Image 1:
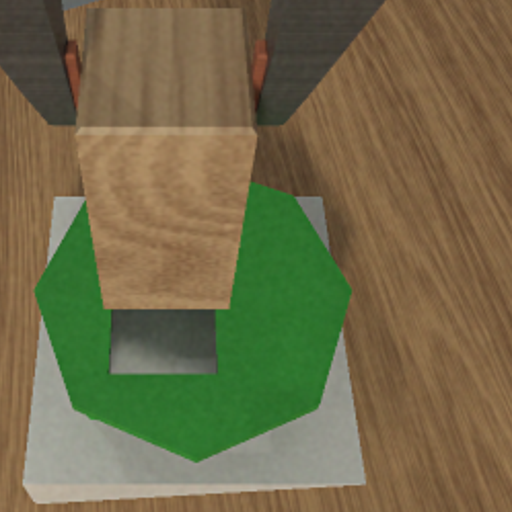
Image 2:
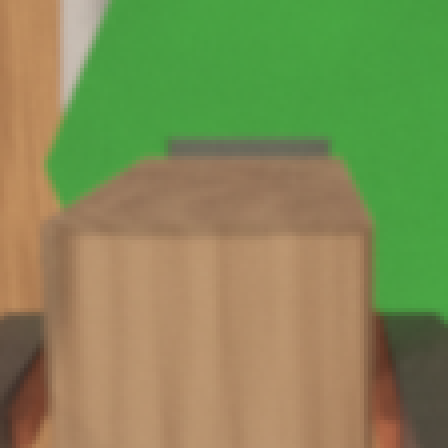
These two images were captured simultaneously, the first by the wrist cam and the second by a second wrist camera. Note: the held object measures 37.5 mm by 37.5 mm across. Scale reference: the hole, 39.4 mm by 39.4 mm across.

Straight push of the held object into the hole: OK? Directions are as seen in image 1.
No. Shift the held object 1.1 mm left. Then push it straight in.
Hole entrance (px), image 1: (163, 322)
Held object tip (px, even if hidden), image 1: (166, 255)
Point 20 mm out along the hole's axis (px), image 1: (163, 298)
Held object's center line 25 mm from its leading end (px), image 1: (166, 215)
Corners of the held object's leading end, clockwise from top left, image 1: (113, 208), (219, 208), (224, 307), (108, 307)
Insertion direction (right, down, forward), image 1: [0.00, 0.61, 0.79]
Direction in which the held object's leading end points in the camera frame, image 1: [0.00, 0.60, 0.80]
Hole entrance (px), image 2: (249, 220)
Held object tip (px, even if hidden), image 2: (243, 254)
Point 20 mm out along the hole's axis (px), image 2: (245, 231)
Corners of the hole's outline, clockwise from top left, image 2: (166, 138), (331, 137), (332, 300), (169, 301)
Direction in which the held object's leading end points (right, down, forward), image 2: [-0.03, -0.04, 1.00]
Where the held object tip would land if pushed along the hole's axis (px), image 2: (253, 221)
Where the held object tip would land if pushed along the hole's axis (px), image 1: (166, 323)
